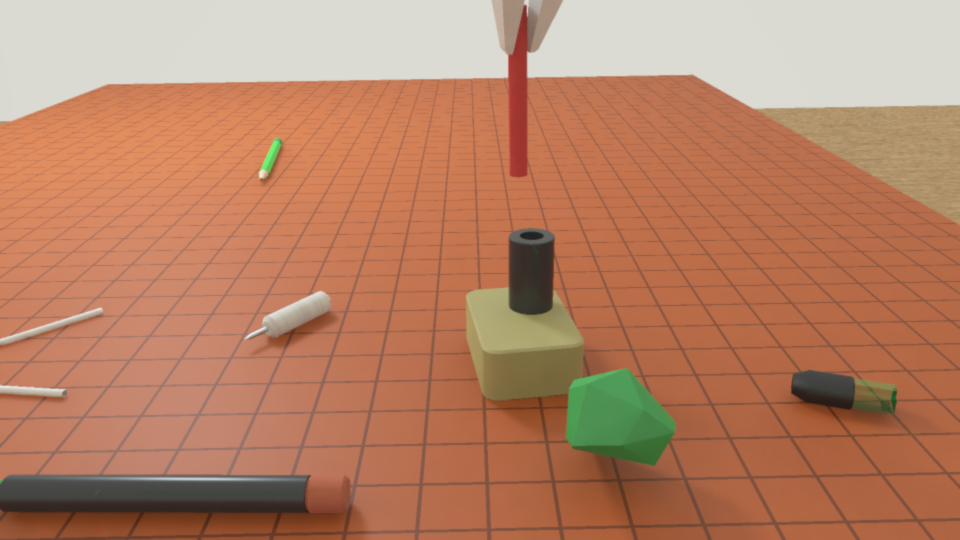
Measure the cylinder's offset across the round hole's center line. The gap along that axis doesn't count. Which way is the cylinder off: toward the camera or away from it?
Away from the camera, 29 mm.
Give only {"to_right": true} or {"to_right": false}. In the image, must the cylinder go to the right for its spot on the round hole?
{"to_right": true}
